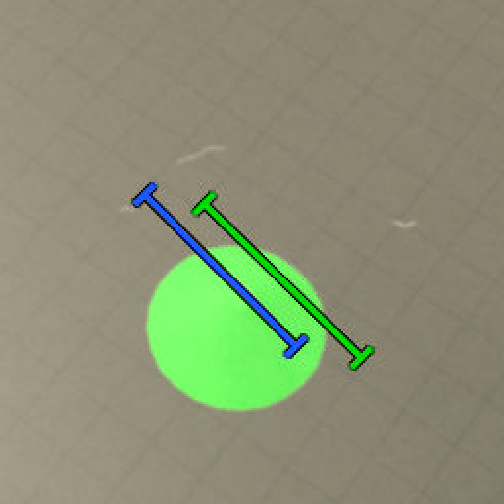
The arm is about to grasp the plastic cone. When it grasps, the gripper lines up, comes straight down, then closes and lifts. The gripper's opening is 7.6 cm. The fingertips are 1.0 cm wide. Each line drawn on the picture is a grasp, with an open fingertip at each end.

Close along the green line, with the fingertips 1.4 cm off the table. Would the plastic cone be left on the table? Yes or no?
Yes
